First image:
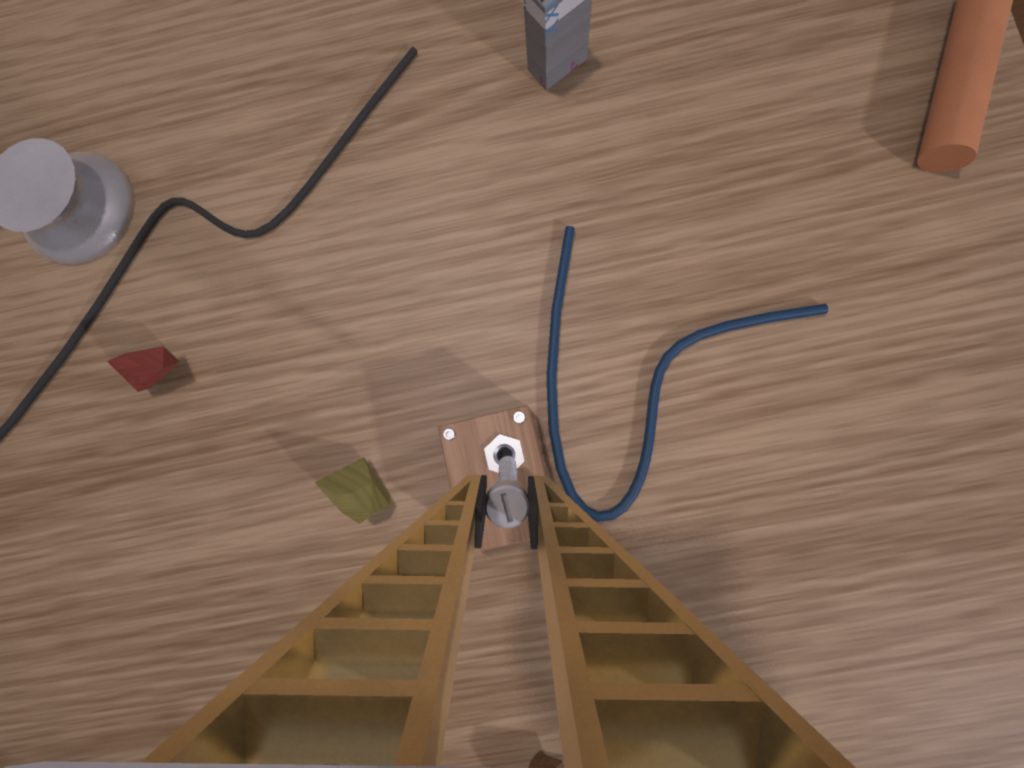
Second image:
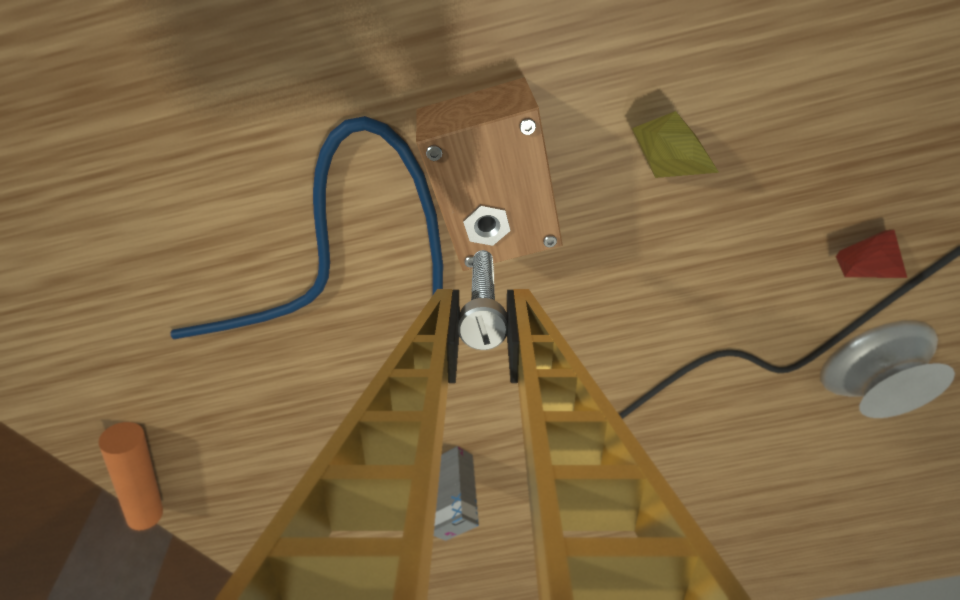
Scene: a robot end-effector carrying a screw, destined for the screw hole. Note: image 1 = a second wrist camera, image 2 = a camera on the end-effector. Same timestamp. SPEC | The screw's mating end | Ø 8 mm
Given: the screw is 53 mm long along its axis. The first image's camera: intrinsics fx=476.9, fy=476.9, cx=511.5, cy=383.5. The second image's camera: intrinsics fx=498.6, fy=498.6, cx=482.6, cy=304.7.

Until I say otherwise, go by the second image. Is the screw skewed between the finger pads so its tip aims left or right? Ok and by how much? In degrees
0°
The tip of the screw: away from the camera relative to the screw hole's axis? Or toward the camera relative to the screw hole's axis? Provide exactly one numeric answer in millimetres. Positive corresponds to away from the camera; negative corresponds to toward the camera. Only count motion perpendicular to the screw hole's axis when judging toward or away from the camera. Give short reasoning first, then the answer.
Tip at (483, 259), screw hole at (487, 226)
Gap along the axis ≈ 27.5 mm
Pushed straight in, it lands at (477, 220)
Its miss has a component of 7.2 px toward the camera
Scale that way ≈ 1.95 px/mm
Offset = 7.2 / 1.95 = 3.7 mm
=> -3.7
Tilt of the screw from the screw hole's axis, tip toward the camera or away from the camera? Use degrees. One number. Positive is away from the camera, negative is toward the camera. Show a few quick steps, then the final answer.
Tip at (483, 259)
50 mm back along its center line: (483, 325)
If it were straight, that would be at (497, 353)
The difference has a component of 26.3 px toward the camera
At about 2.23 px/mm, that's 26.3 / 2.23 = 11.8 mm
Its rear end leans asin(11.8 / 50) = 14° that way, so its tip points away from the camera
=> 14
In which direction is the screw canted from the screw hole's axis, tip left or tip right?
right
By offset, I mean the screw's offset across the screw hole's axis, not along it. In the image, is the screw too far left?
Yes
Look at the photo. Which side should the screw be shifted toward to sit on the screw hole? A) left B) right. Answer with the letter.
B
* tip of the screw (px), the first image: (507, 464)
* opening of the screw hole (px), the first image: (504, 455)
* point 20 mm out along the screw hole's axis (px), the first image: (500, 456)
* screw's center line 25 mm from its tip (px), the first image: (507, 481)
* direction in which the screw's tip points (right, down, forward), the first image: [0.00, -0.11, 0.99]
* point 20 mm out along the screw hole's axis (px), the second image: (491, 253)
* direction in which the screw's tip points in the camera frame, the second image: [0.00, -0.49, 0.87]
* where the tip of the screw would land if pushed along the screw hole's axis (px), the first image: (512, 461)
